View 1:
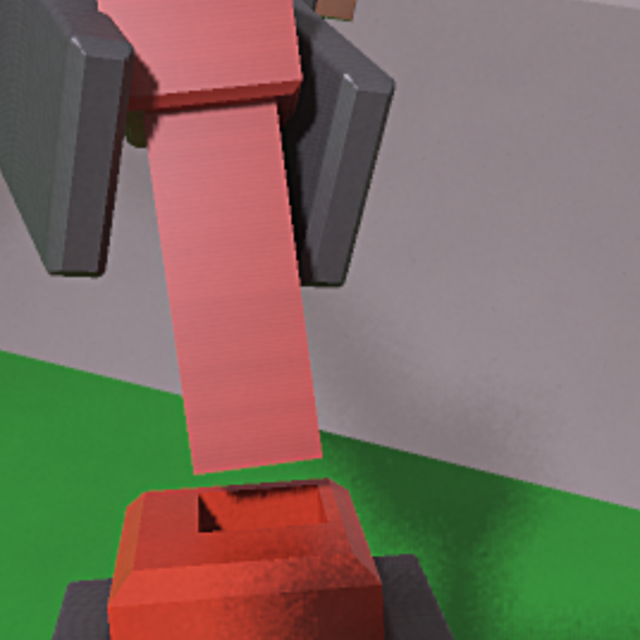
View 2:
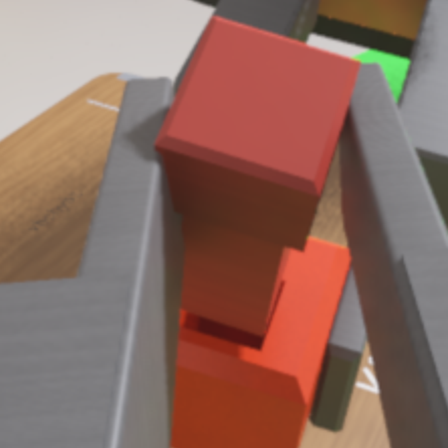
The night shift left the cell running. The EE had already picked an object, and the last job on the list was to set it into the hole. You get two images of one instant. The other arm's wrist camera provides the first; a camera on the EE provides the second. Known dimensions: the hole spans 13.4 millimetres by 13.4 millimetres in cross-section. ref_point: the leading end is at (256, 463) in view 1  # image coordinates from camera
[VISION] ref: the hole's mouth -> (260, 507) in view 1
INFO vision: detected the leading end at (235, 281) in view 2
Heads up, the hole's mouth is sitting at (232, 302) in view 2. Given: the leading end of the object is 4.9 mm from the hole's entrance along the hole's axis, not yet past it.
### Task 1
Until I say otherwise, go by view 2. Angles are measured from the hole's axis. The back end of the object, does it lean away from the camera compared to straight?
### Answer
No
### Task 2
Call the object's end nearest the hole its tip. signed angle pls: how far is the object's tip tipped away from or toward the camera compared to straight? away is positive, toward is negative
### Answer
+14°
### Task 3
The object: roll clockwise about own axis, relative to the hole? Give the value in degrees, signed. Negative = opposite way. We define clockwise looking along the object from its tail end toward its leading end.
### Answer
-1
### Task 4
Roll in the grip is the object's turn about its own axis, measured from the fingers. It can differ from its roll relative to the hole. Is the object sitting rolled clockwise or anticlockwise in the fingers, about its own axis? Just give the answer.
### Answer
Clockwise
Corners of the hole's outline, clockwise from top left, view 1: (198, 493), (317, 484), (328, 522), (197, 533)
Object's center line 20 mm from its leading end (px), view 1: (230, 273)
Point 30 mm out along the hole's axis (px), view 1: (239, 221)
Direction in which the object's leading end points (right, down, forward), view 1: [0.13, 0.99, 0.11]
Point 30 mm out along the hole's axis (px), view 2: (249, 166)
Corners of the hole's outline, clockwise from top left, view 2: (205, 256), (286, 280), (261, 351), (174, 325)
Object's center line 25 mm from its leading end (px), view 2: (246, 205)
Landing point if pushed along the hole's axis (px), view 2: (232, 301)
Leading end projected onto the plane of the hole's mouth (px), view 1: (260, 507)
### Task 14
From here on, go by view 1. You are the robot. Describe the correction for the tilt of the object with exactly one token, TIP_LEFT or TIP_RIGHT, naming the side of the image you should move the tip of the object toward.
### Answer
TIP_LEFT
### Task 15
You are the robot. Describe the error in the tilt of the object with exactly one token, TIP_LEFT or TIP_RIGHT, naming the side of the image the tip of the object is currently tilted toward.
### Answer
TIP_RIGHT
